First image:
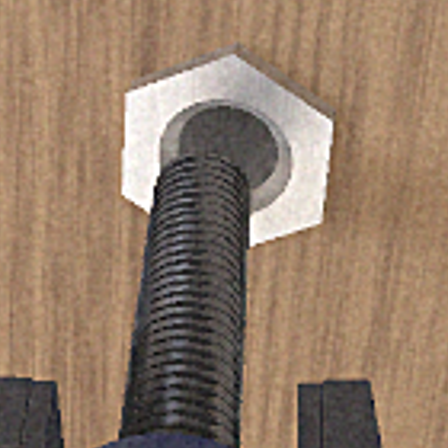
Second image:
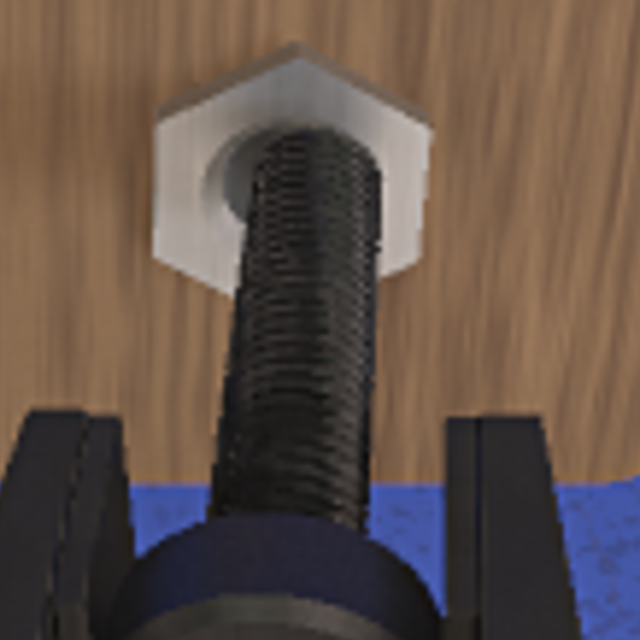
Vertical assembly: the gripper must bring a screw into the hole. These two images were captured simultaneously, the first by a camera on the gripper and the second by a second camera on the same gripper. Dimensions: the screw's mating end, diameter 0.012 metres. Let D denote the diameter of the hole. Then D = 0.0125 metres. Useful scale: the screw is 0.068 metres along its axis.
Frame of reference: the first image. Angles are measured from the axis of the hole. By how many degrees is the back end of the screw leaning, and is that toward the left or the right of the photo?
6°, toward the right.

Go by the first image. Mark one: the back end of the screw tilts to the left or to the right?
right

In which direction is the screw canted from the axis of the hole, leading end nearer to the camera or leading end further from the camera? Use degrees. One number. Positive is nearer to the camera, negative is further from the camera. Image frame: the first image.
-2

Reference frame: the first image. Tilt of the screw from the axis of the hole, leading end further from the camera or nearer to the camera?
Further

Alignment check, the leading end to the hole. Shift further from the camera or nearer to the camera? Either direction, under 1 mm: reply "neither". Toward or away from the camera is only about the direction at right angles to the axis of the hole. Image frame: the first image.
Nearer

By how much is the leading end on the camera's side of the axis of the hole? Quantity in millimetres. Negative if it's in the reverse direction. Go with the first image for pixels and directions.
-3.5

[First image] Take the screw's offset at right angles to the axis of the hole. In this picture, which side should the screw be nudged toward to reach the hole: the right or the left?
It should be nudged toward the right.

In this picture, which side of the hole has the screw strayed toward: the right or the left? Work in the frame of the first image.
It has strayed toward the left.
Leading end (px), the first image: (202, 190)
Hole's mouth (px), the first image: (225, 159)
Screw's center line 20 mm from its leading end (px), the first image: (193, 285)
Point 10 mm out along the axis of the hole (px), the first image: (211, 203)
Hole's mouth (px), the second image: (290, 194)
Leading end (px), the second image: (317, 180)
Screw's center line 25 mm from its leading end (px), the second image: (302, 345)
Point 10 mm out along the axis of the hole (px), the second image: (297, 254)
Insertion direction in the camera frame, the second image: [-0.12, -0.46, 0.88]
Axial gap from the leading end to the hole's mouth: 2.7 mm
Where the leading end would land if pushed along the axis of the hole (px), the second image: (315, 165)
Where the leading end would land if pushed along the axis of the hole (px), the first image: (206, 178)
